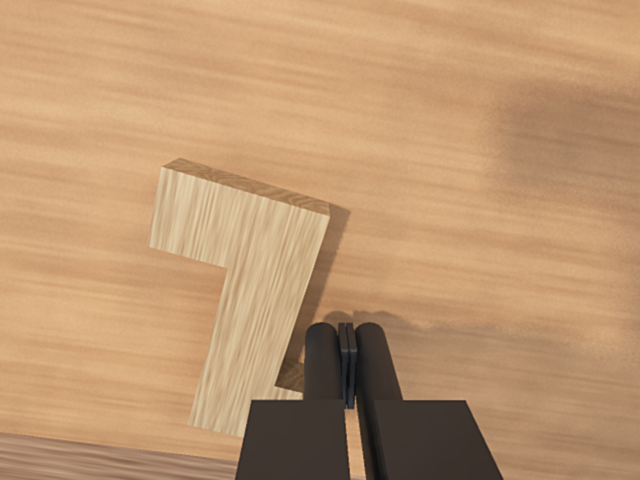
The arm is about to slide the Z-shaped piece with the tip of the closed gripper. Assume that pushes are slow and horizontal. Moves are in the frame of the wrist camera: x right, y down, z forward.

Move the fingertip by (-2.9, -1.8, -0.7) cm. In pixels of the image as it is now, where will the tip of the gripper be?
(254, 299)

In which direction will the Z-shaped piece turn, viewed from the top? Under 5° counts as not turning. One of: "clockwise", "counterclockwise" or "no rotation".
counterclockwise

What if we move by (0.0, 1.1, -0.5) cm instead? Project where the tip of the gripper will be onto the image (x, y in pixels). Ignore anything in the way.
(345, 389)
